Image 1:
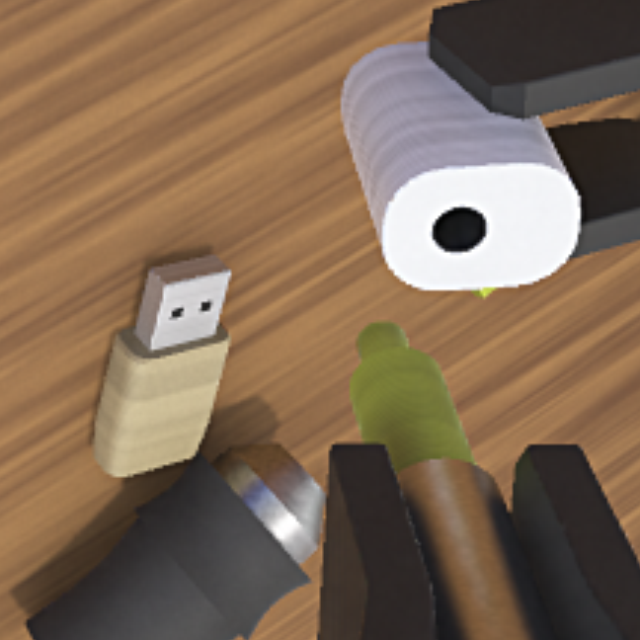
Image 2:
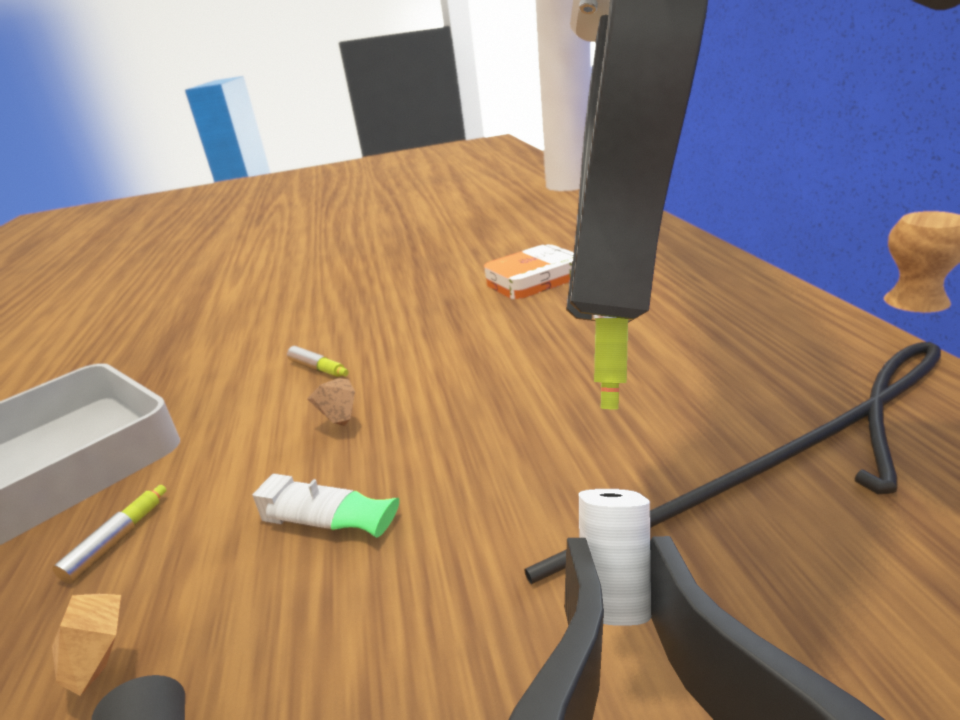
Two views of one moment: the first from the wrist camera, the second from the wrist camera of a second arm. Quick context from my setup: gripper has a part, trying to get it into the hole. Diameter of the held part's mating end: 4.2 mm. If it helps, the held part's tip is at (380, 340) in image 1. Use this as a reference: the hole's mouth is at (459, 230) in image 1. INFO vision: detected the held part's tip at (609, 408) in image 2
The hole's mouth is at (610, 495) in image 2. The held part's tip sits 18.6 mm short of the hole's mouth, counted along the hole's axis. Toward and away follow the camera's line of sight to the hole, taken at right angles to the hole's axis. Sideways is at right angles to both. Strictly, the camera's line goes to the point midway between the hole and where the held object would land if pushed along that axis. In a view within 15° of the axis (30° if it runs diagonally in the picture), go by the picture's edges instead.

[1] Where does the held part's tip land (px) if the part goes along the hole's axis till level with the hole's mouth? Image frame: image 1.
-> (344, 217)
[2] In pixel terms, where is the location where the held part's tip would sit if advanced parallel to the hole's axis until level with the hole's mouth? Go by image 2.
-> (610, 486)
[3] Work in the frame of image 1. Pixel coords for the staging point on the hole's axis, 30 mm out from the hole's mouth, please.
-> (542, 443)
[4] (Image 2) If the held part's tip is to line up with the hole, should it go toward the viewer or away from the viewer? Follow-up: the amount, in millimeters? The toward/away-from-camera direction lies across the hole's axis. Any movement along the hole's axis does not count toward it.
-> Toward, 10.9 mm
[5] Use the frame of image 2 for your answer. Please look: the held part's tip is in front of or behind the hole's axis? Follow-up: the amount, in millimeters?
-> Behind, 10.9 mm
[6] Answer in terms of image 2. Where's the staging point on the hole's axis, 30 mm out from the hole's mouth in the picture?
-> (609, 360)
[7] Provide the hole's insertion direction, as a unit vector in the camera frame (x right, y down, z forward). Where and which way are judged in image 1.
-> [-0.02, -0.44, 0.90]
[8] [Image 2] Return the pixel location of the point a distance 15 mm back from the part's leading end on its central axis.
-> (611, 346)
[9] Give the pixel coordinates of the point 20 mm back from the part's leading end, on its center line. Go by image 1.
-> (433, 498)
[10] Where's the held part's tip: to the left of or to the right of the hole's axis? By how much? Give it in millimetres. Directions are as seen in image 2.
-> 0.0 mm
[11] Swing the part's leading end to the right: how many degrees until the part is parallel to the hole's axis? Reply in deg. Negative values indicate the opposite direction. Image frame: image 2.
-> 2
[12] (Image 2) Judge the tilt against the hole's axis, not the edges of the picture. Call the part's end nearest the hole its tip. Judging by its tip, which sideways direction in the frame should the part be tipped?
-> Right
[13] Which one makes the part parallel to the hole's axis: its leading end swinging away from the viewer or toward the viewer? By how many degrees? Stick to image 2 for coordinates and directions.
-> 0 degrees
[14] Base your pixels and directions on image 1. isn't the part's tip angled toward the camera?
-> no
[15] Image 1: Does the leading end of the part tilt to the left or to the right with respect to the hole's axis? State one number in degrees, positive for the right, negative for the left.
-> -1
